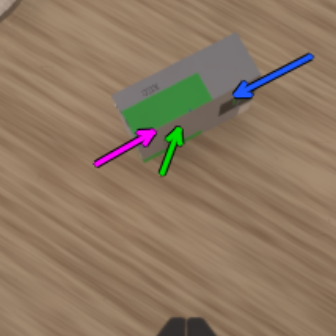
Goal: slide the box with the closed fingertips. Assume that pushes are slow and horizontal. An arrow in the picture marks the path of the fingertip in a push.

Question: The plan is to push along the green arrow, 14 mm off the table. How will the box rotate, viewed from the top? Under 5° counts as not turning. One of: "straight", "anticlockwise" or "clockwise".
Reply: clockwise
